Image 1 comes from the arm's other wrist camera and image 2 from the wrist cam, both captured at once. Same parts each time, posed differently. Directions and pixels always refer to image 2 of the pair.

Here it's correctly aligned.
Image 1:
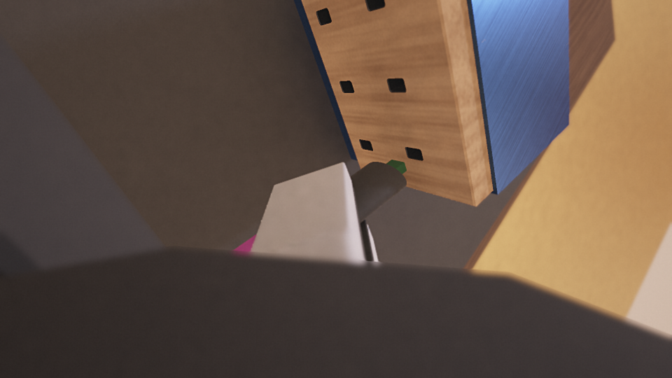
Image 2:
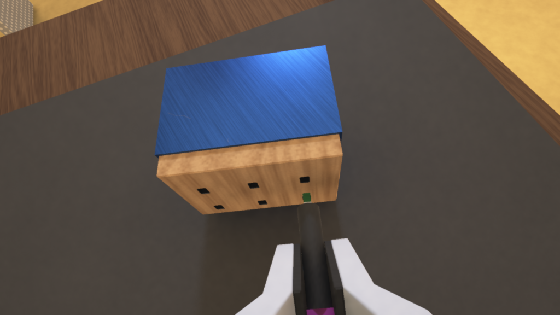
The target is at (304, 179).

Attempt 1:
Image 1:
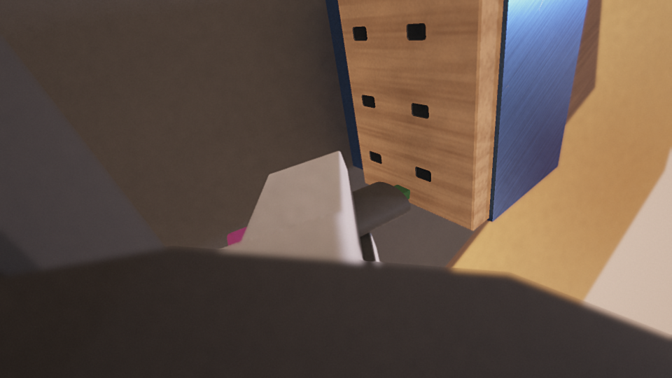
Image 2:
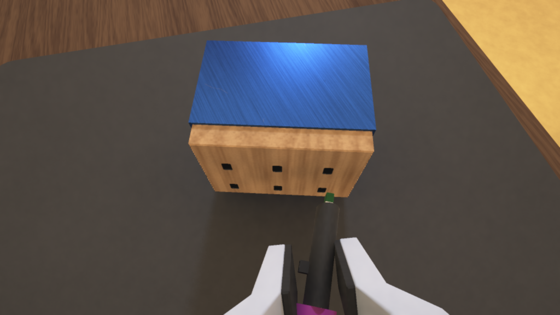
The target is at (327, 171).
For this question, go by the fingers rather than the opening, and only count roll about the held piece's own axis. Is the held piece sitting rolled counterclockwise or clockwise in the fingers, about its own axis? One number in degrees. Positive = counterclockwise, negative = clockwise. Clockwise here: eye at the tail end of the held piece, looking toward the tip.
-8.0
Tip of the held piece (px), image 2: (329, 195)
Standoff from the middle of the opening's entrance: 10.7 mm

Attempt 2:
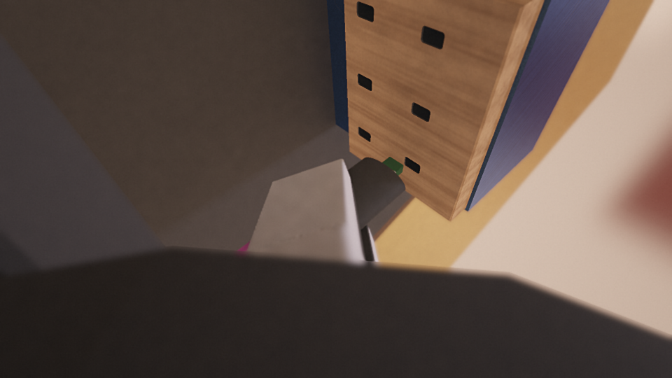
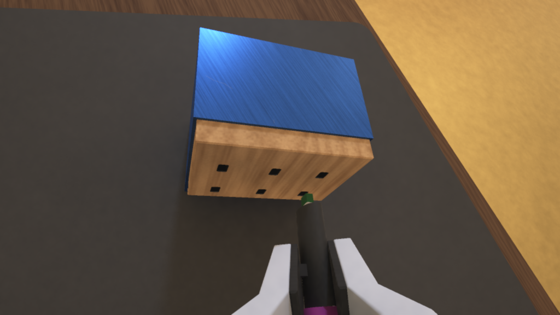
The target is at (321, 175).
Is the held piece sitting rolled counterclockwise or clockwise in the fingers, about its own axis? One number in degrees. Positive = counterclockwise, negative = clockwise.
-26.4
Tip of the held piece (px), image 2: (306, 196)
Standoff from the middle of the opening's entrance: 9.9 mm

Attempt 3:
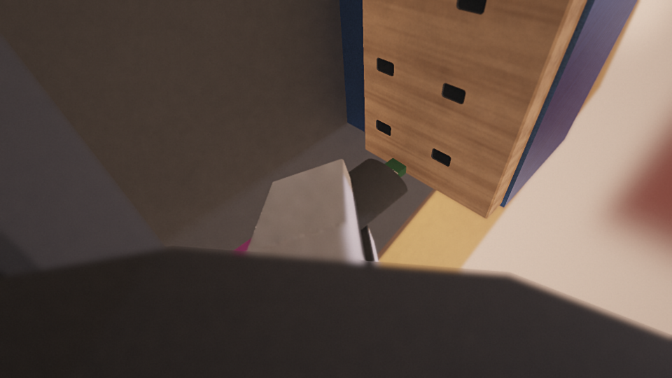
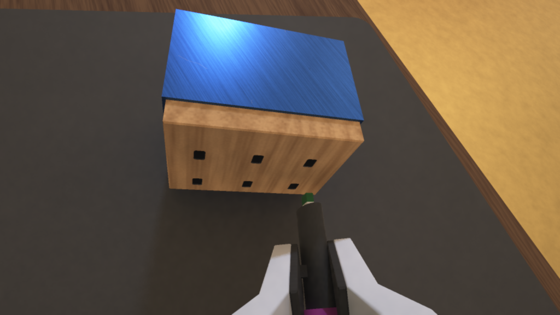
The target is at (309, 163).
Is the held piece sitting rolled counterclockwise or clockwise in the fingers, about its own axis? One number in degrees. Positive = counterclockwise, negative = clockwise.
-23.5
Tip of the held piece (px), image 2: (307, 195)
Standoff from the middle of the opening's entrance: 10.2 mm
